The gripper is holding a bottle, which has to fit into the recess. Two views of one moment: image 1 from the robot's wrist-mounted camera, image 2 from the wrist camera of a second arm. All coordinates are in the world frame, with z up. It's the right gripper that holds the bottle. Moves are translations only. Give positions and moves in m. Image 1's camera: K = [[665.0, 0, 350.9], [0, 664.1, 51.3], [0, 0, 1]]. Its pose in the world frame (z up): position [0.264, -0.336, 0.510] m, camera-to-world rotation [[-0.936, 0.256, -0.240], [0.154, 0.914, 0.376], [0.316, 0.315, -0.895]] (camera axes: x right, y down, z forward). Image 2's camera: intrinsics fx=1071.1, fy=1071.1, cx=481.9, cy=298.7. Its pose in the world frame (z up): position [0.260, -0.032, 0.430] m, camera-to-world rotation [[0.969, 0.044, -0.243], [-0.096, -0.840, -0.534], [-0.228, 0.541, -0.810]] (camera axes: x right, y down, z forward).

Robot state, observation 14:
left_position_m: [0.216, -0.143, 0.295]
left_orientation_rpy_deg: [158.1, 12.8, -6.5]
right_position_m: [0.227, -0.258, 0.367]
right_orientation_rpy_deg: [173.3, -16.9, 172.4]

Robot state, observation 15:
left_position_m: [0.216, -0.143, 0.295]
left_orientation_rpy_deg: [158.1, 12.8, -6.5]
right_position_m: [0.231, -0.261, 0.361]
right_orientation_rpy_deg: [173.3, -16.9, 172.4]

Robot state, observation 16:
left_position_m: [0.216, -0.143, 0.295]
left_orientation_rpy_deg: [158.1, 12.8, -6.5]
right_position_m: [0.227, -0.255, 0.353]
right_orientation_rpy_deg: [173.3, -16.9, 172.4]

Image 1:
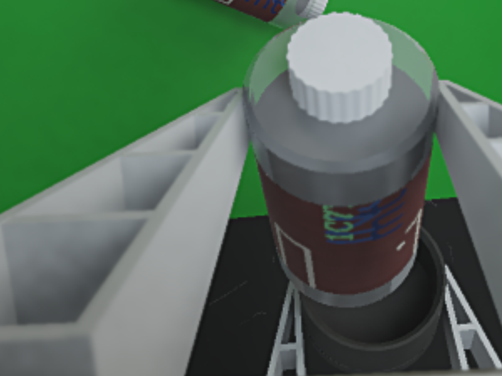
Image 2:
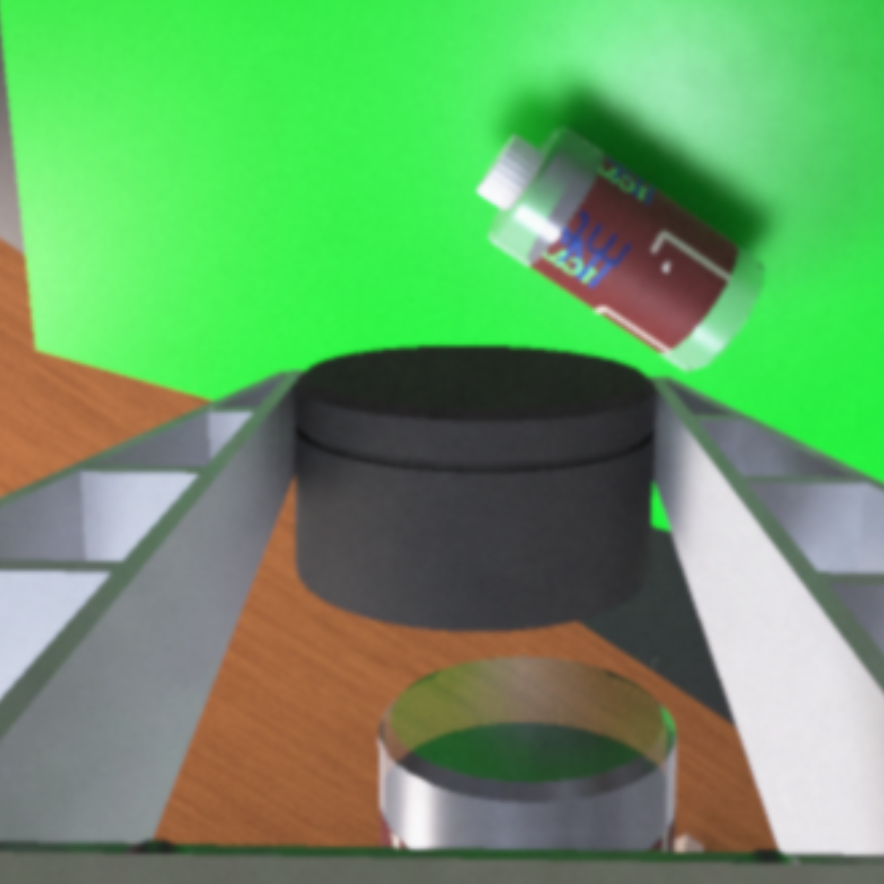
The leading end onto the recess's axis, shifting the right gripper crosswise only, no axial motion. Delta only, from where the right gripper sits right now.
[-0.009, 0.002, 0.003]
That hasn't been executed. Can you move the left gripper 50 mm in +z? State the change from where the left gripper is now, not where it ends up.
[0.000, 0.000, 0.050]
